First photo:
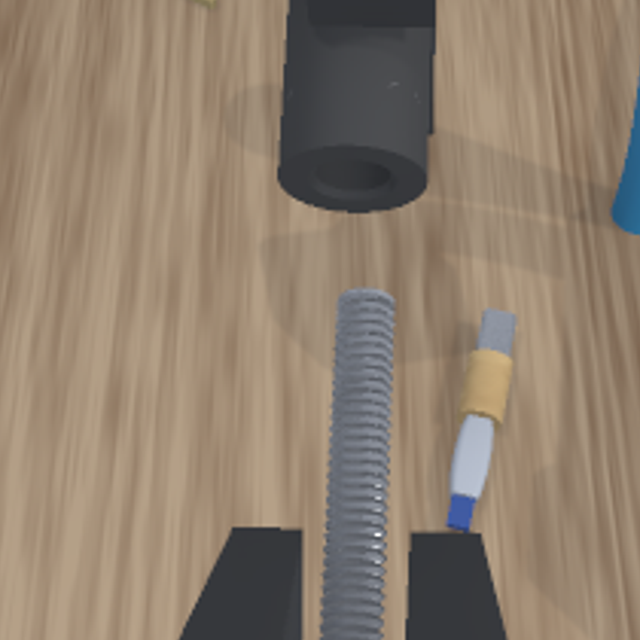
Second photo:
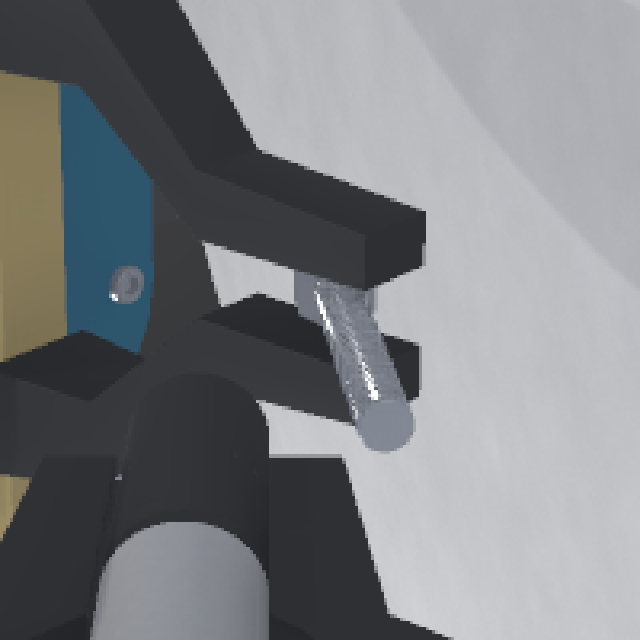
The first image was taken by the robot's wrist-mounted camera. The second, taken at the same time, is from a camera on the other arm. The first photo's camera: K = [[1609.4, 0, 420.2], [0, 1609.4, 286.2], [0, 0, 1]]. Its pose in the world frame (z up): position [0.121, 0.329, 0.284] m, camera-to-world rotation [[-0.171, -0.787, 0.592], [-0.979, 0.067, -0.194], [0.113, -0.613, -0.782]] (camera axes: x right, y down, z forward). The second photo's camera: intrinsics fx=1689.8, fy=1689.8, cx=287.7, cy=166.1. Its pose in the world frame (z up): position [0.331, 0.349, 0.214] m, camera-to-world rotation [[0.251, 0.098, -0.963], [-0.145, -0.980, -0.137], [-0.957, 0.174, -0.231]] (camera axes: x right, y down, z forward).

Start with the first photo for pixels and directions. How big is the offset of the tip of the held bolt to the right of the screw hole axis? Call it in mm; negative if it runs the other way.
1.4
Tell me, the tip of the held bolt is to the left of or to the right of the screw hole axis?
right
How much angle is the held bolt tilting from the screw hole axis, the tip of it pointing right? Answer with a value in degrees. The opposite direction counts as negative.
1
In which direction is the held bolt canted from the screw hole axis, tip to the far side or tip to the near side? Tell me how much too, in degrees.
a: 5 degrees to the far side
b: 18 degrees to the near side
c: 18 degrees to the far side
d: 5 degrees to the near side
a
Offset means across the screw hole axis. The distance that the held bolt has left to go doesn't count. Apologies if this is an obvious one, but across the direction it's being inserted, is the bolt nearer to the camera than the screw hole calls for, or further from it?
further
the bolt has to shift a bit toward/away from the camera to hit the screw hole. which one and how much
toward, 15.3 mm
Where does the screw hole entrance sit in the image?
[352, 180]
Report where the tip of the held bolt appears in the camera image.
[366, 300]
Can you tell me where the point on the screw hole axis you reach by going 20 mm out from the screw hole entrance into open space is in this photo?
[342, 433]
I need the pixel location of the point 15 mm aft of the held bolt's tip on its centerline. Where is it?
[358, 467]
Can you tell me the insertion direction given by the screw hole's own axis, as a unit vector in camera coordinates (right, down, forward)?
[0.02, -0.92, 0.39]
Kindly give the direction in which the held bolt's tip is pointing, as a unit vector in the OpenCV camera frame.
[0.02, -0.88, 0.47]
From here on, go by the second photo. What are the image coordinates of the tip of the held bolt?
[386, 427]
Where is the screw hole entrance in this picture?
[198, 437]
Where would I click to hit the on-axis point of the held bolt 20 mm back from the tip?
[352, 333]
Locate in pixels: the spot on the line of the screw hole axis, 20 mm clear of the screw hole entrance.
[207, 340]
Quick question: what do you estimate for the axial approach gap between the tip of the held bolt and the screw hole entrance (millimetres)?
3.4
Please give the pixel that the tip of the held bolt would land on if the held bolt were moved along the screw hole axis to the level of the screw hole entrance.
[389, 445]
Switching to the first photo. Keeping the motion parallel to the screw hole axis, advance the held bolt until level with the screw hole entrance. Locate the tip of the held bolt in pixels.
[367, 262]
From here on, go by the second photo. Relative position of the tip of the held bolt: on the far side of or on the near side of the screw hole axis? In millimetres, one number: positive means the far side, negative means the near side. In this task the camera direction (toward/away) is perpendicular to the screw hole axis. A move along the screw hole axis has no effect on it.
1.2
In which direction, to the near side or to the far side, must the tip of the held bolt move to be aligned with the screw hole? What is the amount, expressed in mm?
1.2 mm to the near side
